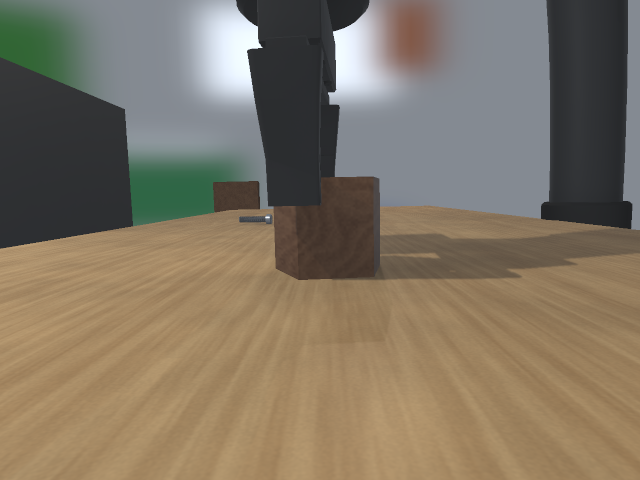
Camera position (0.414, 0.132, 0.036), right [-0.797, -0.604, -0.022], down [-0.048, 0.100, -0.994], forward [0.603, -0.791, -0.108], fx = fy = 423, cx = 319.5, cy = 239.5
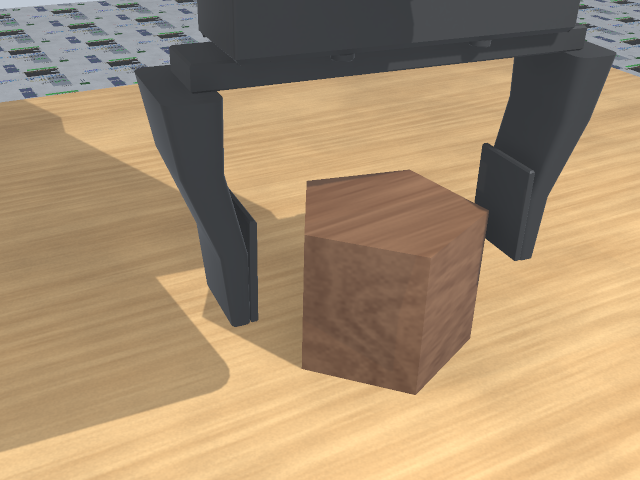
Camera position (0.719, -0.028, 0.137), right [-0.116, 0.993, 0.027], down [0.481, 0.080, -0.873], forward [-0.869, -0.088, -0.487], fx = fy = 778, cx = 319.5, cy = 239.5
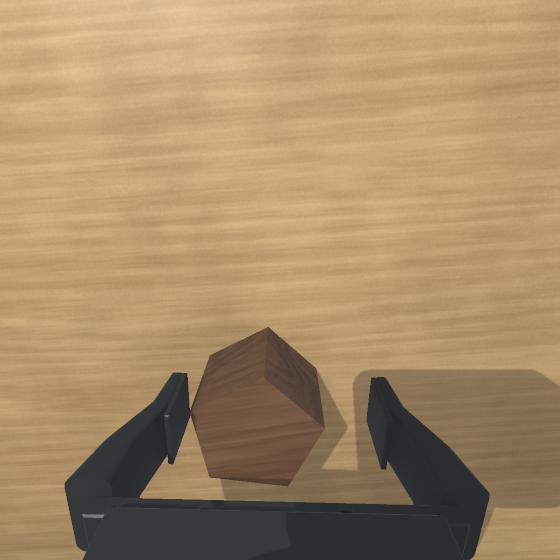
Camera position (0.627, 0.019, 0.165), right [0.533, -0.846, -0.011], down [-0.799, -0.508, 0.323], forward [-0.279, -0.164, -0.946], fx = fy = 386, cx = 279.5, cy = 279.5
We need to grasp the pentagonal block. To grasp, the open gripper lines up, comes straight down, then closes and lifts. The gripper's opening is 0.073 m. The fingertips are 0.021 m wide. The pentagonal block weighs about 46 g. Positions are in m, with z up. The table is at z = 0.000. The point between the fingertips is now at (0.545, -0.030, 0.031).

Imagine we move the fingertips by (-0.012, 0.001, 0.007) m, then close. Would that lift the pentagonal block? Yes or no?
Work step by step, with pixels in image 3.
Open fingertips: (169, 425) and (352, 429)
Their height above the table: 0.038 m
Way in: clear.
The fingers overlap it by 0.005 m from their tips.
Width at the pads: 0.051 m
Once gripped, the pads press on it head-on.
Weight: about 46 g
Center of mass: (258, 403), 0.002 m horizontally from the middle of where it's gripped
The pads can hold that.
Answer: Yes
